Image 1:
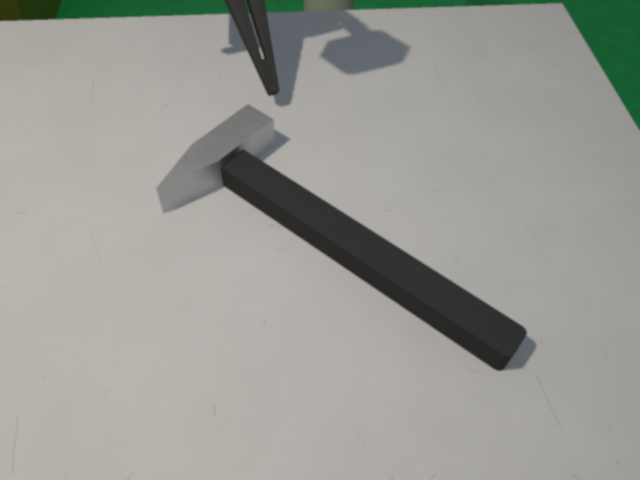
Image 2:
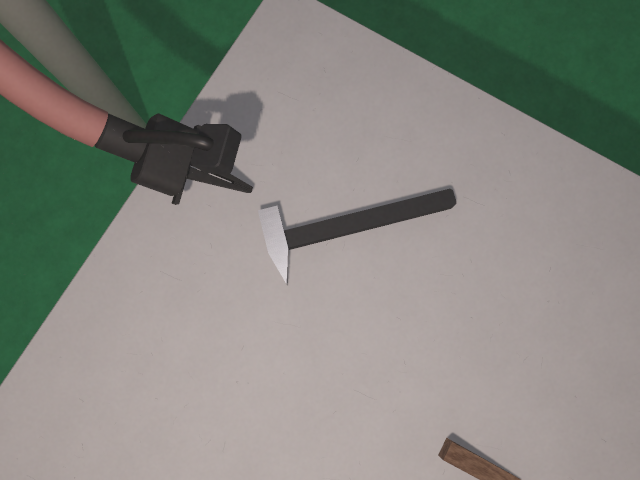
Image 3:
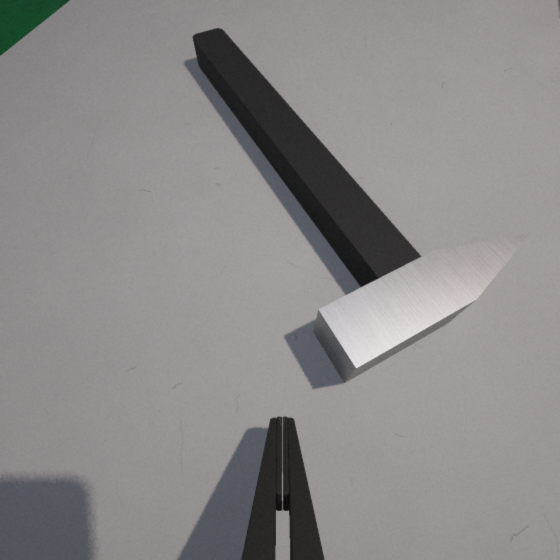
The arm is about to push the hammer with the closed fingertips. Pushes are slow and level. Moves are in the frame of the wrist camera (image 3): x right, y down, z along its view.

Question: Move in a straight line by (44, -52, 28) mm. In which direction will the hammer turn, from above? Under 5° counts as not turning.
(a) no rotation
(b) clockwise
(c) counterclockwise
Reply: a
